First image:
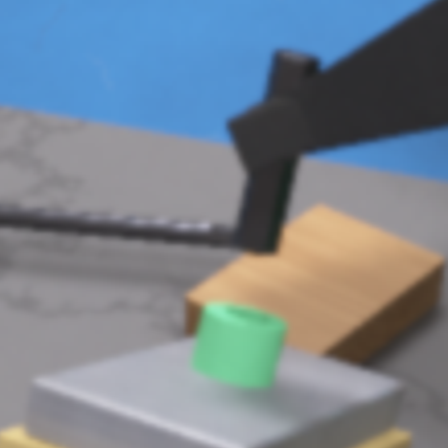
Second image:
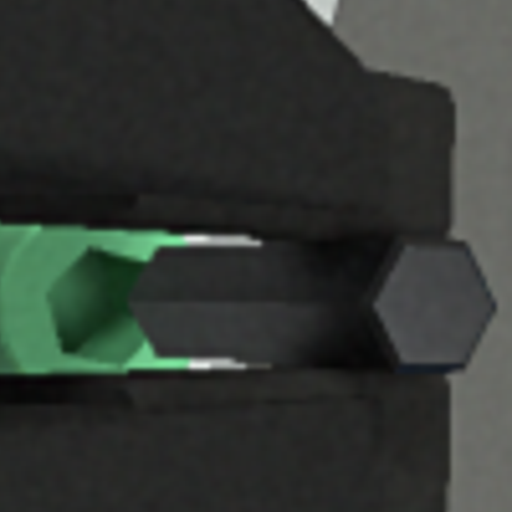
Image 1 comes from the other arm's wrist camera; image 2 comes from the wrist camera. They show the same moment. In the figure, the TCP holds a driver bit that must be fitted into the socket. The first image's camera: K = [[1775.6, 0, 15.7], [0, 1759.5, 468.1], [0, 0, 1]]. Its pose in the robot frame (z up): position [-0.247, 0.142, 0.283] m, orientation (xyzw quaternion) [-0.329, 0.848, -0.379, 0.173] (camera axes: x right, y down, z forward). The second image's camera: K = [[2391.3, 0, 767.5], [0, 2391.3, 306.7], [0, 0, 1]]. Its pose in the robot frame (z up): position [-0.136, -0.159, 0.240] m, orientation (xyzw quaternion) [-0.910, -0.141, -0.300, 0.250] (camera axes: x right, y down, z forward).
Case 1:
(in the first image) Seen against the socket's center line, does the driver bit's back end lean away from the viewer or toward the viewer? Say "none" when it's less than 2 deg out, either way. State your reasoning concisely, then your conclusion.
If it were straight, the driver bit would be seen about 81° from end-on
It's seen about 77° from end-on
Its back end leans 81 - 77 = 4° toward the viewer, so its tip points away from the viewer
Final answer: Toward
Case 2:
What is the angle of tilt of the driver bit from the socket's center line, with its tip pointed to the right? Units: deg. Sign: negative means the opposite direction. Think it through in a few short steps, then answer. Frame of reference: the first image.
Tip at (254, 251)
30 mm back along its center line: (291, 85)
If it were straight, that would be at (295, 85)
The difference has a component of 4.4 px to the left
At about 5.8 px/mm, that's 4.4 / 5.8 = 0.8 mm
Its back end leans asin(0.8 / 30) = 2° that way, so its tip points to the right
Final answer: 2
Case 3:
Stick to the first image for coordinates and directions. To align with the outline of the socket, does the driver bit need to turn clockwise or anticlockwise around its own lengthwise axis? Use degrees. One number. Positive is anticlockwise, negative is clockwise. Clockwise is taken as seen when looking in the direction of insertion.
-13
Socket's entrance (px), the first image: (246, 314)
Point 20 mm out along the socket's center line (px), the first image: (273, 207)
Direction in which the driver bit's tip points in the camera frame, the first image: [-0.16, 0.92, 0.36]
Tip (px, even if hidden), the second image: (184, 301)
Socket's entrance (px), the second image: (106, 307)
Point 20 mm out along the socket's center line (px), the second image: (213, 330)
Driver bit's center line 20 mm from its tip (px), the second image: (312, 303)
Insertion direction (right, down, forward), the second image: [-0.57, -0.07, 0.82]
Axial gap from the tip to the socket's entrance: 11.7 mm
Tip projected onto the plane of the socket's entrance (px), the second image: (123, 290)
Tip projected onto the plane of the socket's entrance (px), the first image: (238, 313)
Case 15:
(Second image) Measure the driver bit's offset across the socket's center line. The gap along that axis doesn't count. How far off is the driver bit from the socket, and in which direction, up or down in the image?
1.5 mm up
